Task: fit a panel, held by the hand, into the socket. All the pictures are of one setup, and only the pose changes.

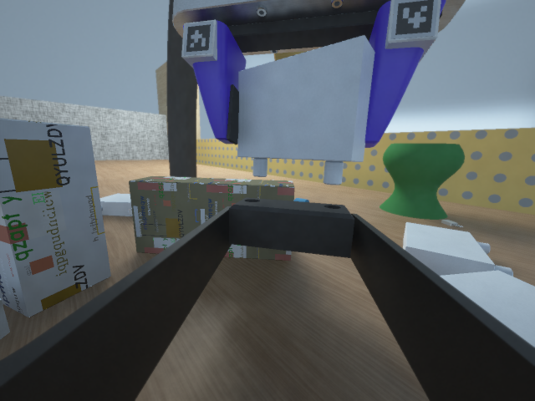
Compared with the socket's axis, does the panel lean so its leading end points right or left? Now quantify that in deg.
0.0°
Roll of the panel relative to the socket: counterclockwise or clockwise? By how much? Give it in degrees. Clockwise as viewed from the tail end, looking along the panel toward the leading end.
clockwise, 26.9°
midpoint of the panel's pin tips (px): (291, 179)
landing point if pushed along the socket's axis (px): (290, 204)
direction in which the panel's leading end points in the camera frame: [-0.04, 0.98, 0.18]

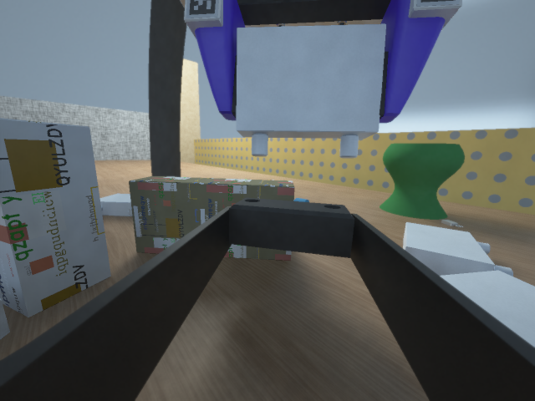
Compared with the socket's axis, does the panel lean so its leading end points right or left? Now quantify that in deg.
right, 1.5°
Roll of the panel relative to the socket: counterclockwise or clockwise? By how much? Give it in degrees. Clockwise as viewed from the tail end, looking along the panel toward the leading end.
counterclockwise, 6.6°
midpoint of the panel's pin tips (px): (303, 156)
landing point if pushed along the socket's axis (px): (299, 206)
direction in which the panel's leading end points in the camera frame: [-0.02, 0.99, 0.10]

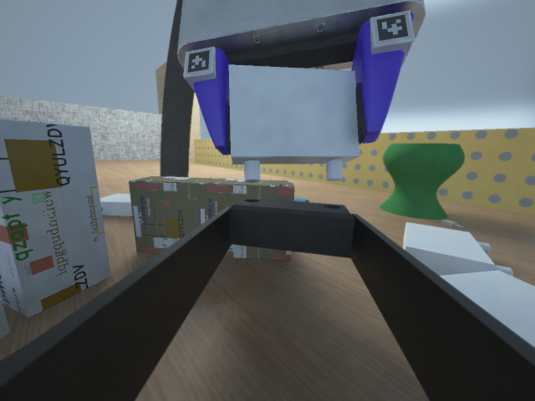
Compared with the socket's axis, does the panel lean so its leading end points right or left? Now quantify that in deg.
right, 5.7°
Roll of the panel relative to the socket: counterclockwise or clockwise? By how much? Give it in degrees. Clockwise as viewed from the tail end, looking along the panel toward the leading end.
counterclockwise, 18.0°
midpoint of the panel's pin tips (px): (294, 180)
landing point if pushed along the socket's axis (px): (293, 204)
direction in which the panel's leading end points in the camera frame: [0.03, 1.00, -0.05]

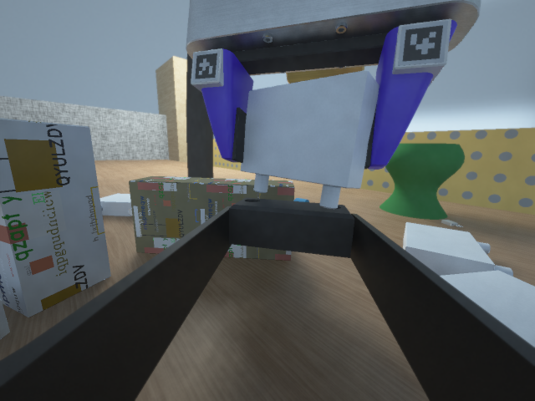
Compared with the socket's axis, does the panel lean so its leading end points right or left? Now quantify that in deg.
left, 4.7°
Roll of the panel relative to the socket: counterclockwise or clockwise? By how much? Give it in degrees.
clockwise, 29.8°
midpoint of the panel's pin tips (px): (290, 198)
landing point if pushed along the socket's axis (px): (289, 204)
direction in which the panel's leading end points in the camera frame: [-0.13, 0.98, 0.14]

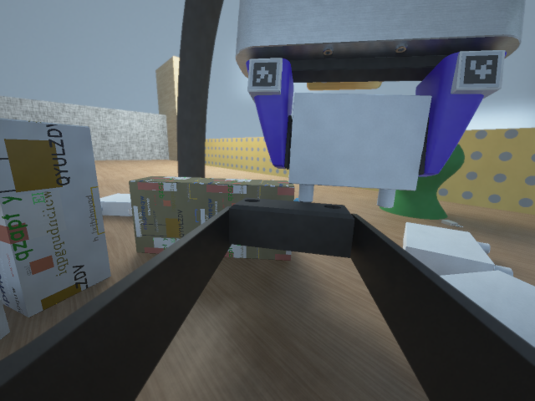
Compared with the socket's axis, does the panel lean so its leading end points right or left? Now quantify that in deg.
left, 0.4°
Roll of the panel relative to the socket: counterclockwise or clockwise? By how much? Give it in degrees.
counterclockwise, 6.0°
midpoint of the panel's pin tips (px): (344, 203)
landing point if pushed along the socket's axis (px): (344, 204)
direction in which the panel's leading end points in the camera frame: [-0.05, 0.98, 0.18]
